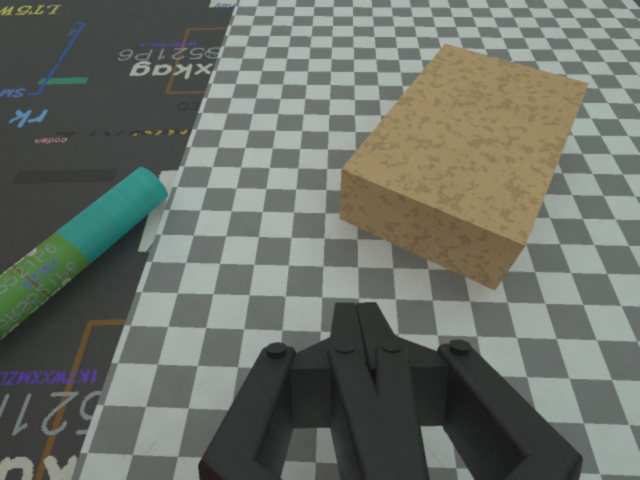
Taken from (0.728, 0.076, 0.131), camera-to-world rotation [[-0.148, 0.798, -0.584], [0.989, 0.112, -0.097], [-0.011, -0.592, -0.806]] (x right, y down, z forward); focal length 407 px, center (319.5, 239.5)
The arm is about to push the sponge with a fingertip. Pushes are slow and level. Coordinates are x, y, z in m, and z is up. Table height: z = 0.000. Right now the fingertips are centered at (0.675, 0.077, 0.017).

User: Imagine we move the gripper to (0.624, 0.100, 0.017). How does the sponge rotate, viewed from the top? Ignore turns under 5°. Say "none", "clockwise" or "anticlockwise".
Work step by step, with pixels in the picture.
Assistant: The push goes from (355, 325) to (431, 205).
In the picture, it goes mostly up.
The center of mass is at (466, 149). Projected to the push's height, it's at (468, 143).
The push's line passes through the center of mass.
Pushing up, through the center of mass, slides it with almost no turn.
Answer: none
